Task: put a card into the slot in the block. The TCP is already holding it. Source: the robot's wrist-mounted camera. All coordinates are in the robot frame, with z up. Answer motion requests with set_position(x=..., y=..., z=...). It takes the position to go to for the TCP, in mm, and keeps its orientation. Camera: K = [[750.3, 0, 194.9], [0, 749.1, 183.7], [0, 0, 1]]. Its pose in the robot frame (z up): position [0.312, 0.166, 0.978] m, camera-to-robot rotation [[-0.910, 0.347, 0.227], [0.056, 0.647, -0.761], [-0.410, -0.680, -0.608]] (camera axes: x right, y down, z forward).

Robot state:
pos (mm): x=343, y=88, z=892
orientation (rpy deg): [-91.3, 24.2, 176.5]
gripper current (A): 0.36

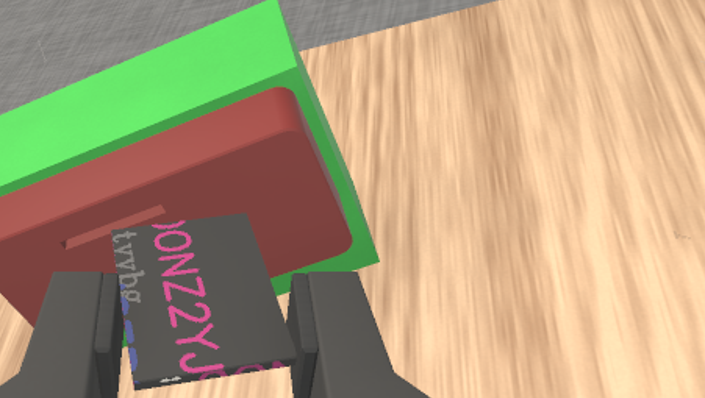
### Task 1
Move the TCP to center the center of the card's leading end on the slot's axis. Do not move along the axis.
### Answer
set_position(x=364, y=88, z=879)
